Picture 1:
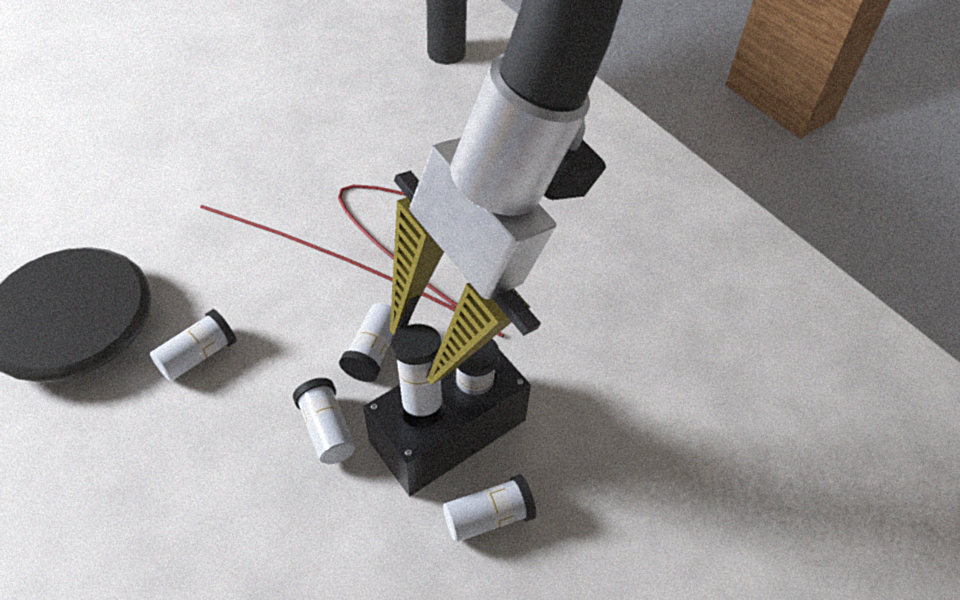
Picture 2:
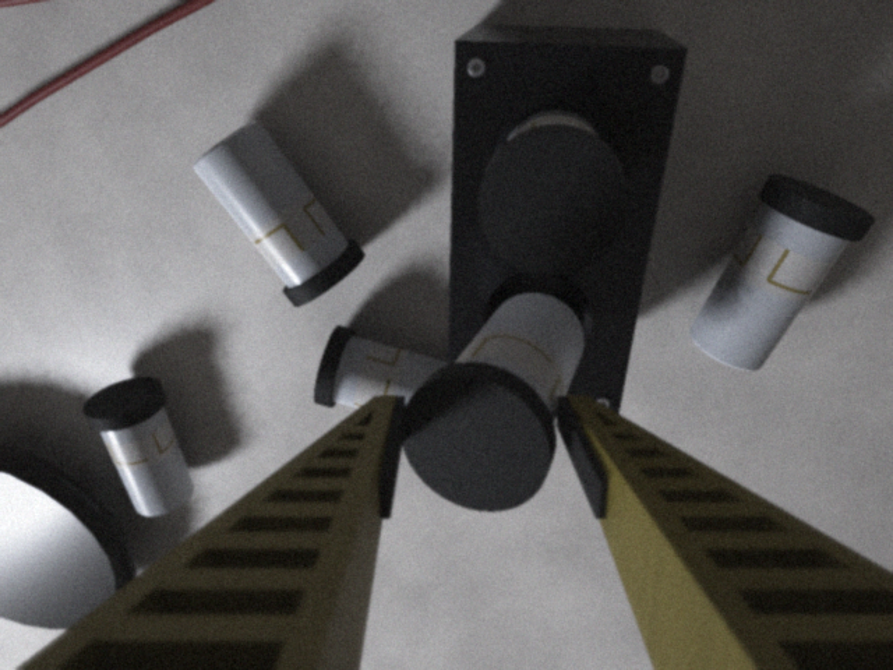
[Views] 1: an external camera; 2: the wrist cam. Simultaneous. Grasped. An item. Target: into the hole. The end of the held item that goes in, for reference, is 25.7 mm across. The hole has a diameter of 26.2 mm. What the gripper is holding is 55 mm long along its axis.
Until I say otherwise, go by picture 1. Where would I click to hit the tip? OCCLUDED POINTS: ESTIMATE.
(422, 402)

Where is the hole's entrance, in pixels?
(422, 408)

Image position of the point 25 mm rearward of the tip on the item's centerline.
(419, 375)

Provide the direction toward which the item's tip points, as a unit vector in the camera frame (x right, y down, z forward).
[0.03, 0.76, 0.64]

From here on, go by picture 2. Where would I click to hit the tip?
(536, 336)

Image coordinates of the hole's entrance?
(537, 320)

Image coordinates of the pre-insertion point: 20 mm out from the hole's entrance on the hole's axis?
(535, 357)

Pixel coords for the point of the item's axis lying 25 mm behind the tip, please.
(512, 377)

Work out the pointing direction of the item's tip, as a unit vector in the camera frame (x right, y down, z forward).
[0.35, -0.38, 0.85]

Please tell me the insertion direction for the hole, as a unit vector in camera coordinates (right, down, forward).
[0.15, -0.49, 0.86]

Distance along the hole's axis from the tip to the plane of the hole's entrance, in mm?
9.2 mm

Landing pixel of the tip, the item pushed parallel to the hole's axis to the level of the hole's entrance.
(537, 320)

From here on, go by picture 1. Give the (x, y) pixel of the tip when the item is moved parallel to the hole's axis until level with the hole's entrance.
(422, 409)

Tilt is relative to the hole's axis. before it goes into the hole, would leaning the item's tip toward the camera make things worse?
yes

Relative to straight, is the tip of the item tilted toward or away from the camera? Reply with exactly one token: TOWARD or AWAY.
TOWARD

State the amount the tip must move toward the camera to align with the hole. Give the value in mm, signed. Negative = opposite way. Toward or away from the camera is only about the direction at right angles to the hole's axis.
-0.1

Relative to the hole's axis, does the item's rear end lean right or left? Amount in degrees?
Left, 2°

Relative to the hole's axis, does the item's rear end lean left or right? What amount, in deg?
Left, 2°

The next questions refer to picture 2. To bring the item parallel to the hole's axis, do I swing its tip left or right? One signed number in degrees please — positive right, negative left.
-12

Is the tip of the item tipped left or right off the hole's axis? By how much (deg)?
Right, 12°
